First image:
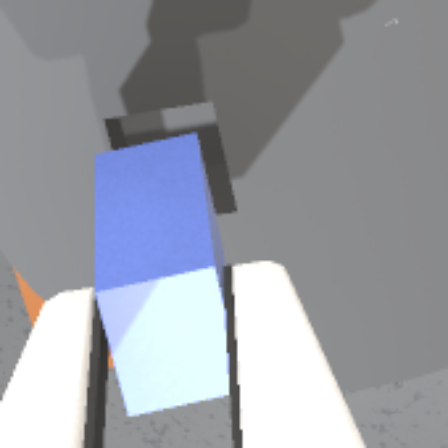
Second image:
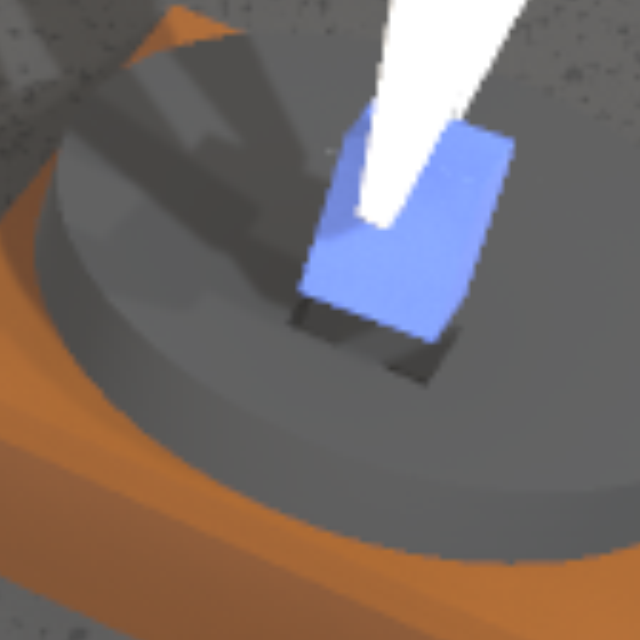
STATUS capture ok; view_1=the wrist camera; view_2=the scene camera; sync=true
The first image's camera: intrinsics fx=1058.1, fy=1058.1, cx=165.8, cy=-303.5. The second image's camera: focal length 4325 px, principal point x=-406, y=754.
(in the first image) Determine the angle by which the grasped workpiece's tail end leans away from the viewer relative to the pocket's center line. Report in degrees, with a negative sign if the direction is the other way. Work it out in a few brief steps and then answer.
Leading end at x=159, y=199
20 mm back along its center line: x=169, y=319
If it were straight, that would be at x=158, y=330
The difference has a component of 9.7 px toward the viewer
At about 6.3 px/mm, that's 9.7 / 6.3 = 1.5 mm
Its tail end leans asin(1.5 / 20) = 4° that way, so its leading end points away from the viewer
=> -4

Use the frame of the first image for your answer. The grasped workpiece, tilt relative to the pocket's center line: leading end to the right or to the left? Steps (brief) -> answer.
Leading end at x=159, y=199
20 mm back along its center line: x=169, y=319
If it were straight, that would be at x=158, y=330
The difference has a component of 10.2 px to the right
At about 8.41 px/mm, that's 10.2 / 8.41 = 1.2 mm
Its tail end leans asin(1.2 / 20) = 3° that way, so its leading end points to the left
=> Left

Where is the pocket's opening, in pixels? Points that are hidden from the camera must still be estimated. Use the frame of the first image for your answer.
x=171, y=166

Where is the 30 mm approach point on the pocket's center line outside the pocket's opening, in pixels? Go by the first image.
x=173, y=360

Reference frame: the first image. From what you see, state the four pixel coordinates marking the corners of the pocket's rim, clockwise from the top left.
x=103, y=119, x=212, y=101, x=237, y=211, x=133, y=228

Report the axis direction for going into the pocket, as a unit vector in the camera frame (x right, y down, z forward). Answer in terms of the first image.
[0.00, -0.33, 0.94]

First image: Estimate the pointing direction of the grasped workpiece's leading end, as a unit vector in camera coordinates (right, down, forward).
[-0.06, -0.25, 0.97]

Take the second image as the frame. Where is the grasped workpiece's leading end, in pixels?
x=382, y=294

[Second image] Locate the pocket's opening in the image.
x=374, y=326

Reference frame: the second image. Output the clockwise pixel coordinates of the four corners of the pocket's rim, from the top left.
x=323, y=267, x=462, y=328, x=426, y=386, x=284, y=323

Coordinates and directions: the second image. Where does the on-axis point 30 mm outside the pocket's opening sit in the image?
x=446, y=139

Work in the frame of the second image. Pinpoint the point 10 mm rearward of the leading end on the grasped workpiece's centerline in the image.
x=402, y=228

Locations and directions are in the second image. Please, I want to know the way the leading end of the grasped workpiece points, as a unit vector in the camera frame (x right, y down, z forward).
[-0.16, 0.78, 0.61]

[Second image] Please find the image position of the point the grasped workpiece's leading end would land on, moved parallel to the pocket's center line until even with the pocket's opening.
x=367, y=331

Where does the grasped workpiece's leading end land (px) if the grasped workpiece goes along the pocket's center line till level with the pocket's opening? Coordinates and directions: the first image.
x=159, y=166

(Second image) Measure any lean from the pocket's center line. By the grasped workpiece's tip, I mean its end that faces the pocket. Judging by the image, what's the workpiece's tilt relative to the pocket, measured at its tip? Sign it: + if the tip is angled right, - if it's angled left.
3°
